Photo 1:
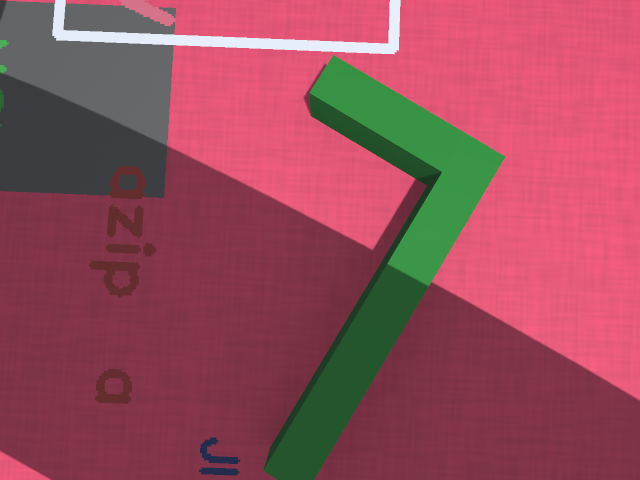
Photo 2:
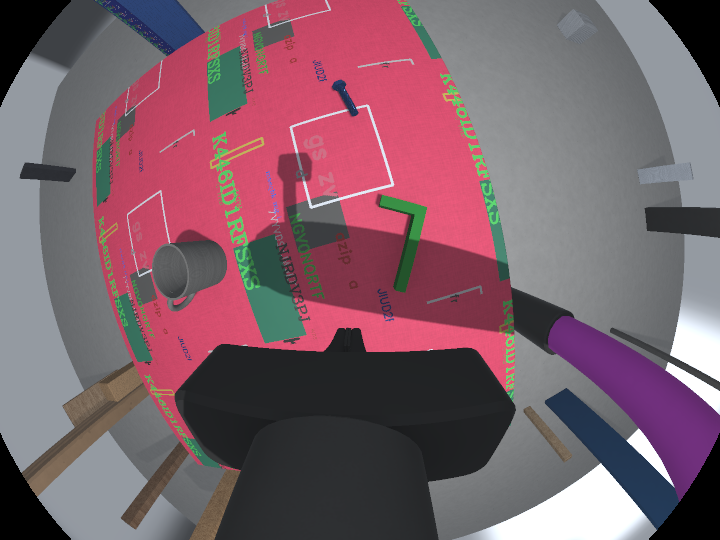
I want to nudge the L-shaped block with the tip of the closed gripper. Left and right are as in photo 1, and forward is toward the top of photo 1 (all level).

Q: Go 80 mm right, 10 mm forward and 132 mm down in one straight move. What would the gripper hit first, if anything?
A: Nothing
